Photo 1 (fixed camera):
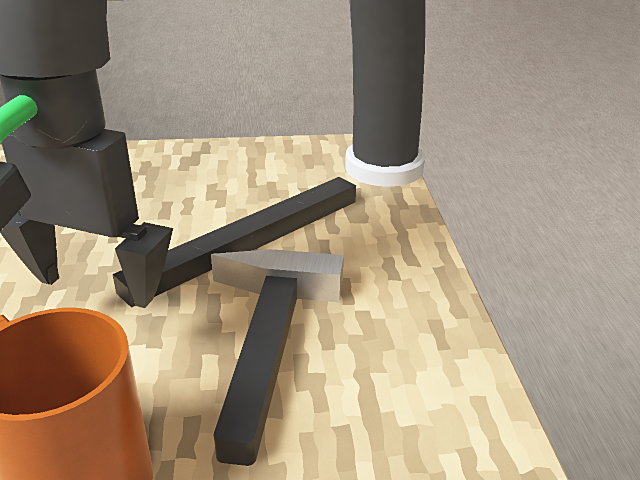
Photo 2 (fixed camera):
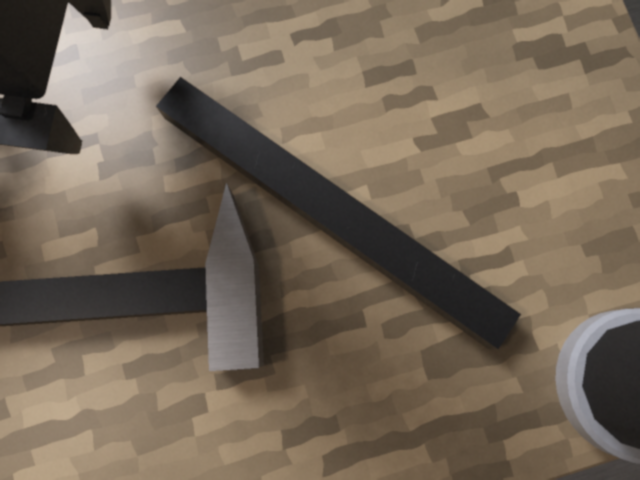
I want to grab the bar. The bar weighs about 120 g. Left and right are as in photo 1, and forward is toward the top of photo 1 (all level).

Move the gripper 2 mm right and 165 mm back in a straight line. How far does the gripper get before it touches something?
About 67 mm
